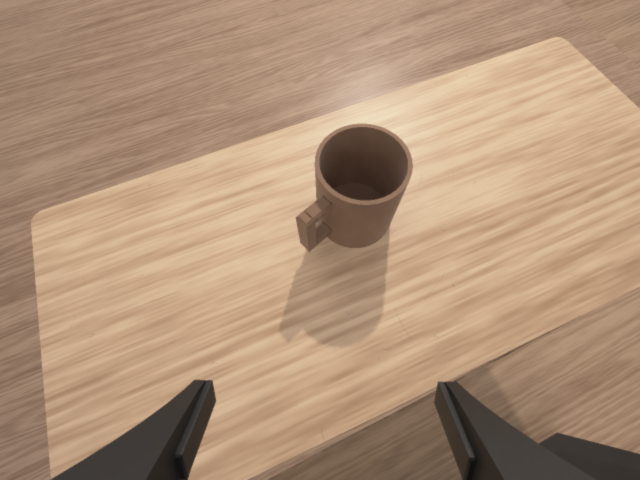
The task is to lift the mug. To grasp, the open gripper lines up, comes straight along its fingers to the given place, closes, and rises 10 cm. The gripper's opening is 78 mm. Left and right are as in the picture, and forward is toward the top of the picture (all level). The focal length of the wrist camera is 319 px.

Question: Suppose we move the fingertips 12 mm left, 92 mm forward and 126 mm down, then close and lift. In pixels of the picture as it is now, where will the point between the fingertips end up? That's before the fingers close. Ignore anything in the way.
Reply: (309, 260)

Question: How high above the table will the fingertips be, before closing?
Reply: 34 mm

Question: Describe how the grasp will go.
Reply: The fingers miss it, and close on air.

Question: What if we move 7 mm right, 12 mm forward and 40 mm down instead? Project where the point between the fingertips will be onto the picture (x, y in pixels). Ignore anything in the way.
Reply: (339, 359)

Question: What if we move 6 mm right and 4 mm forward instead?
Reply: (341, 379)

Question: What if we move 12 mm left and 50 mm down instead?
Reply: (299, 385)

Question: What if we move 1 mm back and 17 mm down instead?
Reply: (324, 391)

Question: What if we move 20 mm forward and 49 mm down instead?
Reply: (324, 342)

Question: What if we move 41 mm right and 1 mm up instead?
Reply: (441, 391)

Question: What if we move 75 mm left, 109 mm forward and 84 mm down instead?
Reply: (221, 219)

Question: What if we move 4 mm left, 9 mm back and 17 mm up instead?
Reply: (310, 429)
